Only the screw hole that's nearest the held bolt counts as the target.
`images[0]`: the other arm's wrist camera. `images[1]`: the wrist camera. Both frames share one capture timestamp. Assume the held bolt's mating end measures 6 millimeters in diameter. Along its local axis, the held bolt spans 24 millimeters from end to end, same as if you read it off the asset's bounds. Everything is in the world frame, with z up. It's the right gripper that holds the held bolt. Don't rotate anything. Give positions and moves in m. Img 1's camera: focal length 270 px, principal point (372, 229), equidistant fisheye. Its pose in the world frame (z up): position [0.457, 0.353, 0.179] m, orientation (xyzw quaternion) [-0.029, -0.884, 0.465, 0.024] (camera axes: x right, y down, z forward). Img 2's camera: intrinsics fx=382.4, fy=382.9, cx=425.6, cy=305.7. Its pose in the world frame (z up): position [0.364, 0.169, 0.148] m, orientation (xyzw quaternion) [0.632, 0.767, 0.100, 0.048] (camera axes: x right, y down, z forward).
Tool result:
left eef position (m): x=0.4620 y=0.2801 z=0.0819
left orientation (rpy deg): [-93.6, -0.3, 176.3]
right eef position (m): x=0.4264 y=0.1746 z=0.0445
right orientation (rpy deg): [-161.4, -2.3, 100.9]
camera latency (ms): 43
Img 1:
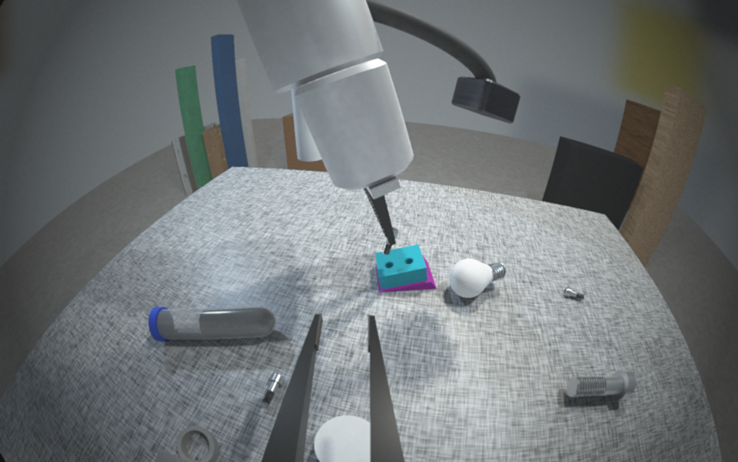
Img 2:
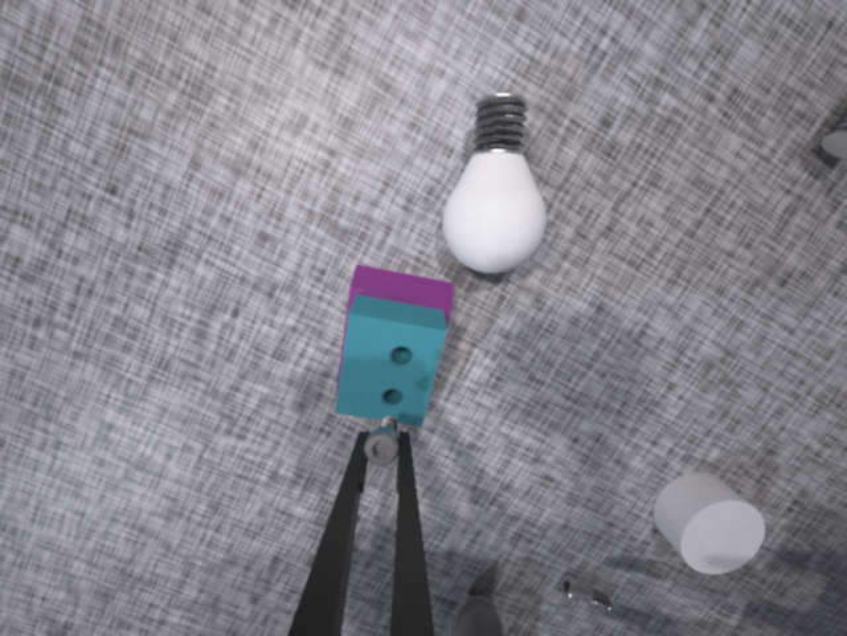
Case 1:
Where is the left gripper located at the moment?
x=0.4620 y=0.2801 z=0.0819

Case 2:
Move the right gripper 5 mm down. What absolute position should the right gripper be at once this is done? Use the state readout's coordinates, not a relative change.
x=0.4264 y=0.1746 z=0.0395
